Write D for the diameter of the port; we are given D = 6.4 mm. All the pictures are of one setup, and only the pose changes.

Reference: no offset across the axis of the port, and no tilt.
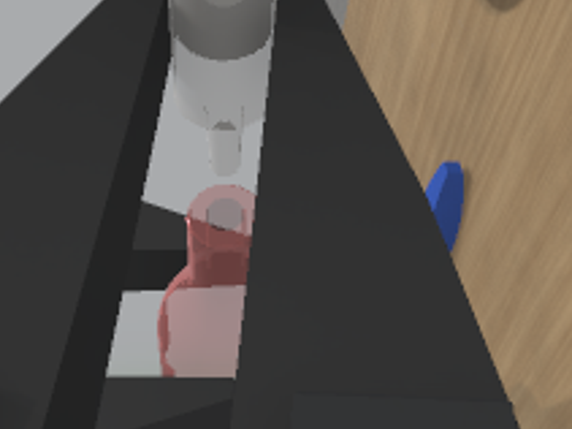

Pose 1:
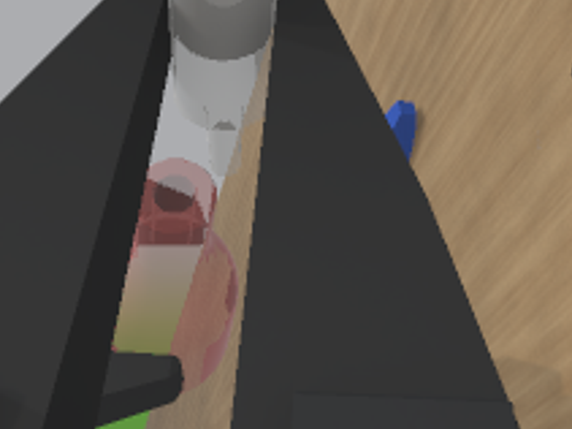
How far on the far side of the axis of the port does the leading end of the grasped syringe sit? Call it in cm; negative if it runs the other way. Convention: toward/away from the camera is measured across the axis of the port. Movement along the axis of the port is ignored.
0.53
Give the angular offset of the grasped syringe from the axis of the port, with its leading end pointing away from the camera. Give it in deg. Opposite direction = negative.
-7
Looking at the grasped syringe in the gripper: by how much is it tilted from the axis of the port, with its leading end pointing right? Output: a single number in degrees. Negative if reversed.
6
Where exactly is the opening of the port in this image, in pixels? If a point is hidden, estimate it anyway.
(174,193)
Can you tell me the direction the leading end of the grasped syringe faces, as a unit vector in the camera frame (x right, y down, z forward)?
[-0.09, 0.76, 0.65]

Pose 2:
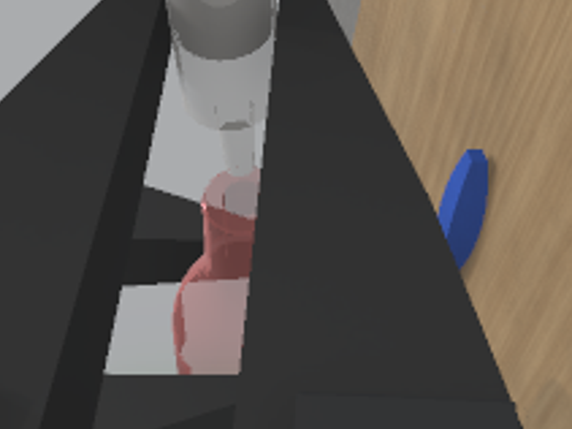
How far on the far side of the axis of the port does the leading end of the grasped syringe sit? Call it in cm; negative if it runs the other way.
0.54
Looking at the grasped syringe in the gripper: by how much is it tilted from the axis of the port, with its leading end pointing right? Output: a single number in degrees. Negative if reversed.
3
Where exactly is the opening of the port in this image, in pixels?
(244,197)
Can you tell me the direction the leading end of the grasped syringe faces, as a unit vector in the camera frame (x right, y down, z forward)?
[-0.02, 0.76, 0.65]

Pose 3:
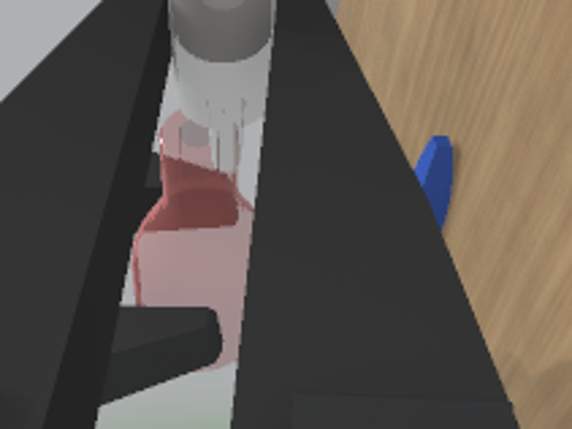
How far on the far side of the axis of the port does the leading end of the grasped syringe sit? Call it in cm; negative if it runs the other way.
-0.61
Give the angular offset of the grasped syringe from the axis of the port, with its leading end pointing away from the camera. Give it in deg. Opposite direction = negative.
4
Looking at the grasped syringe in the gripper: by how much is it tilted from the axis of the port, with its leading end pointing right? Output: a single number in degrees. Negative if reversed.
1
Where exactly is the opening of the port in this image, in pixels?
(198,132)
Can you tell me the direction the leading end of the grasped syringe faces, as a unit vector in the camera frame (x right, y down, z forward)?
[-0.09, 0.73, 0.68]

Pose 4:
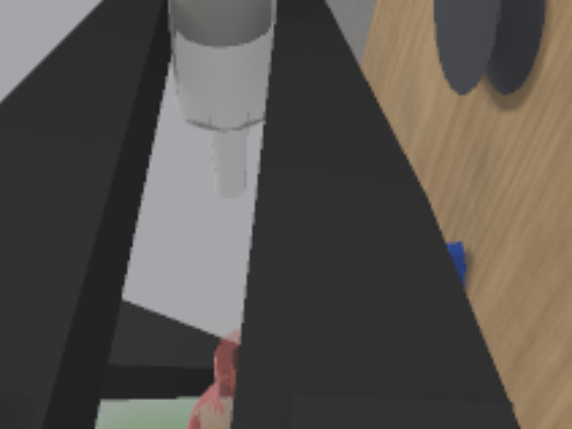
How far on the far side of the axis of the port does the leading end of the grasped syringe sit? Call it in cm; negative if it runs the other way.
-0.14
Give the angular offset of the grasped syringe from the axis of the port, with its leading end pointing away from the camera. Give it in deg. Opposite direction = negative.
-11
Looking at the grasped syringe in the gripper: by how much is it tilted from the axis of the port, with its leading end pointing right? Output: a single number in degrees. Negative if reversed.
2
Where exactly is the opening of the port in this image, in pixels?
(248,357)
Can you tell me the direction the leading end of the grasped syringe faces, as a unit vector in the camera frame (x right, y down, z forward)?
[-0.04, 0.87, 0.50]

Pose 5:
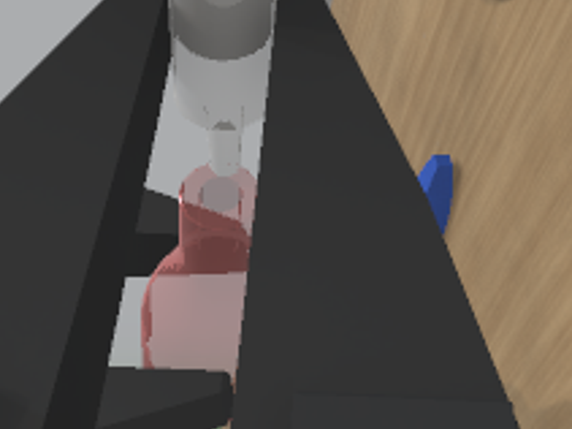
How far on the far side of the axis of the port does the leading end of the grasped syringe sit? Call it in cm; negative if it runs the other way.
0.42
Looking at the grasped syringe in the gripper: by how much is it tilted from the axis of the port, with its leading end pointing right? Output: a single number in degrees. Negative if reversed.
2
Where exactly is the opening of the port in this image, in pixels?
(220,193)
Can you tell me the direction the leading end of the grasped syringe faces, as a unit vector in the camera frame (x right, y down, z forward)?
[-0.09, 0.76, 0.65]

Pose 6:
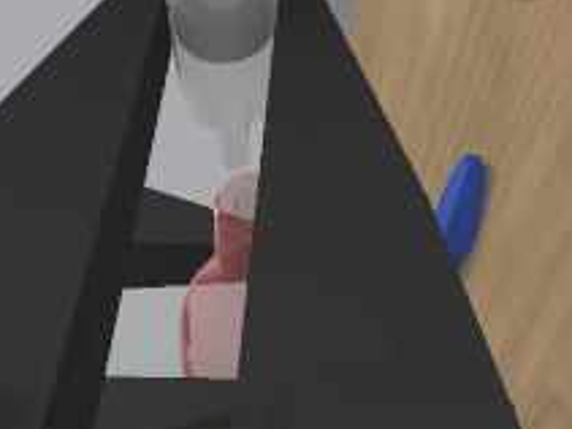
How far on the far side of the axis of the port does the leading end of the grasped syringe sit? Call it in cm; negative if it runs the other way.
0.66
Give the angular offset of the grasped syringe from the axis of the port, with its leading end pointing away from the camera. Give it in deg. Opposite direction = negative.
3
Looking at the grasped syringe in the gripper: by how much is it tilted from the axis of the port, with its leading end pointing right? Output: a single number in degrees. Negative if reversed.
2
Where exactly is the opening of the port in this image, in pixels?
(255,203)
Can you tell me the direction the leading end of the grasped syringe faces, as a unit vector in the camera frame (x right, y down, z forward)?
[-0.05, 0.73, 0.68]

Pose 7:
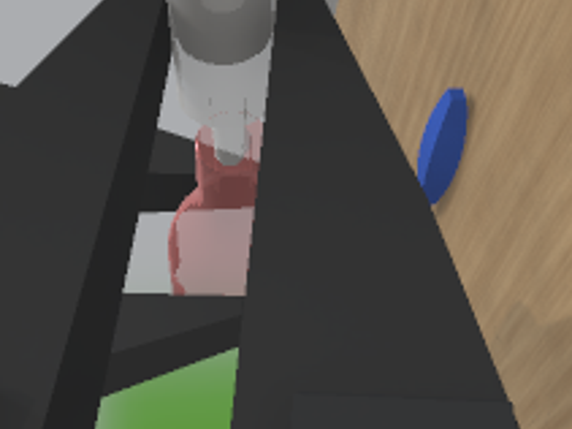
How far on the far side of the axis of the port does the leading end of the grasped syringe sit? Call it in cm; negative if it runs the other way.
-0.64
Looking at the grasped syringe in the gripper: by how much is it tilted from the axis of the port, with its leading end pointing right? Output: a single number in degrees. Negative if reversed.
1
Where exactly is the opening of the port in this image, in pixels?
(233,139)
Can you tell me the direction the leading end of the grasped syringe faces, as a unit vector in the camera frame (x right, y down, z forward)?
[-0.08, 0.70, 0.71]
